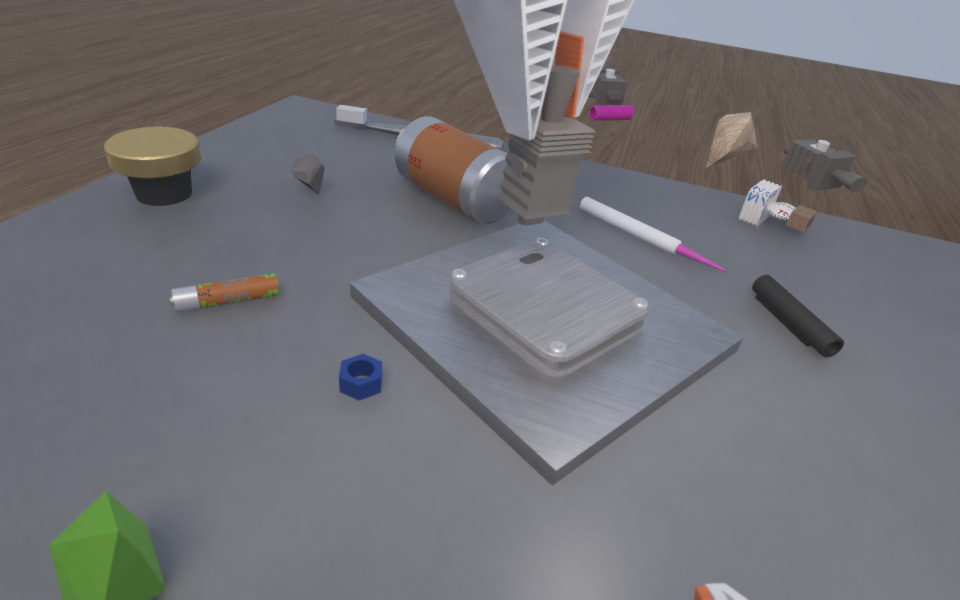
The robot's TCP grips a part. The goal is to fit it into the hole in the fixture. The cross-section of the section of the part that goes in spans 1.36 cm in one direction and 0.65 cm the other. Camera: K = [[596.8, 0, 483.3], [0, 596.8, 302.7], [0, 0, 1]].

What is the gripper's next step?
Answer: Swing the part's top 2° to the left and 3° toward the viewer, pivoting on its lower end. Twist it 10° anticlockwise, as seen from its top. Move the part 3.3 mm to the right and 10.7 mm away from the viewer. Then guide it straight in.
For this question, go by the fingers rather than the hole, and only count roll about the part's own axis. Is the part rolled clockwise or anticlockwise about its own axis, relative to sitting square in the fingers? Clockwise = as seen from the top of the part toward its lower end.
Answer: clockwise
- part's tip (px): (530, 221)
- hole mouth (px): (531, 258)
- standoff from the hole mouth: 25.4 mm
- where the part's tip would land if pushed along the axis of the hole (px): (523, 268)
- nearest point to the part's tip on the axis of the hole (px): (539, 211)
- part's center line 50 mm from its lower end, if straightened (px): (548, 111)
